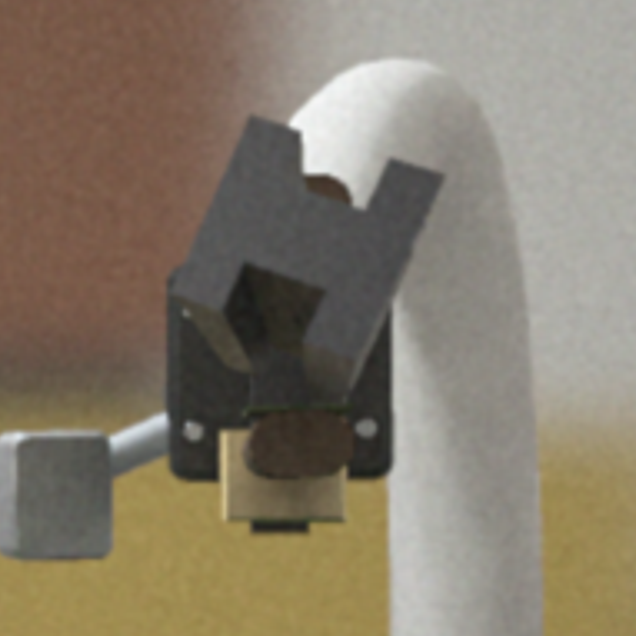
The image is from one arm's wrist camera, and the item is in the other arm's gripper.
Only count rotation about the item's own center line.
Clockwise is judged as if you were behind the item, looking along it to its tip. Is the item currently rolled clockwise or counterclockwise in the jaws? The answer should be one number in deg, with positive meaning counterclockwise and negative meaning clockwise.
24
